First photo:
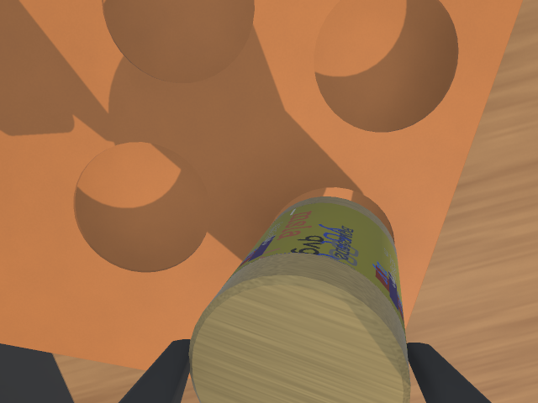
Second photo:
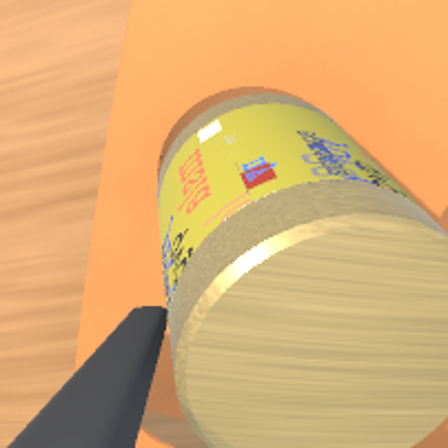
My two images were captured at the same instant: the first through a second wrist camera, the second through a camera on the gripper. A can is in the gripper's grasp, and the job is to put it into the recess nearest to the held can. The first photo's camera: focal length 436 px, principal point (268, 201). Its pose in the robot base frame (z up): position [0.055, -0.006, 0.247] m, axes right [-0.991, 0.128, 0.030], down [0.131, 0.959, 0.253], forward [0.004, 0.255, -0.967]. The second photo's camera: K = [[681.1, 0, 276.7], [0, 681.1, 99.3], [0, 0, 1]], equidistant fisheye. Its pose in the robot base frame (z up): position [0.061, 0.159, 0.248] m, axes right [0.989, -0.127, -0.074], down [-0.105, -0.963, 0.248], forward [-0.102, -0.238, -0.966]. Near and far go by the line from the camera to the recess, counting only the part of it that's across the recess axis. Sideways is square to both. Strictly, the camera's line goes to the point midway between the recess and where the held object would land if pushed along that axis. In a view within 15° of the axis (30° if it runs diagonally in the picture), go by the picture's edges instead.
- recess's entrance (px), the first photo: (329, 250)
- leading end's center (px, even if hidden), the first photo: (328, 259)
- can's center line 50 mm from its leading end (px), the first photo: (313, 308)
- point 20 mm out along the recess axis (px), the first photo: (337, 266)
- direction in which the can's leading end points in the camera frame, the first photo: [0.24, -0.25, 0.94]
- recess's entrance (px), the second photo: (255, 184)
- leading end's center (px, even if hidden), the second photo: (259, 191)
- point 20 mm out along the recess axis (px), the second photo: (248, 208)
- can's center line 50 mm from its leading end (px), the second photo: (293, 264)
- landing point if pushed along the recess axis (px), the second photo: (262, 181)
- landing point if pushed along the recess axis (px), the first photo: (325, 253)

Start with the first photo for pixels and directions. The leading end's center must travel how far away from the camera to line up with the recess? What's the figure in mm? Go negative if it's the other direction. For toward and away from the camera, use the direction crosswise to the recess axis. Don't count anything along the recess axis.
0

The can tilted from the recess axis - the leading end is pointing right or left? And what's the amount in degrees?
right, 14°

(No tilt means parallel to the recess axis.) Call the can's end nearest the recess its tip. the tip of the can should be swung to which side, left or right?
left
